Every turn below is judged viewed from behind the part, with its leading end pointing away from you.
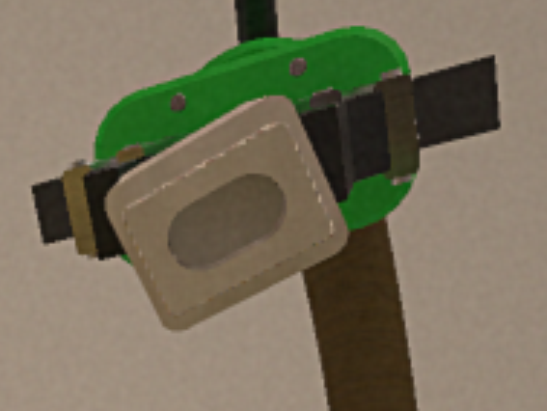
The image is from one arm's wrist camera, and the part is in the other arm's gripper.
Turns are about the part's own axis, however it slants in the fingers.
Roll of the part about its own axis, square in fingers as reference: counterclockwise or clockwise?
clockwise

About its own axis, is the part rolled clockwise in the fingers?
yes
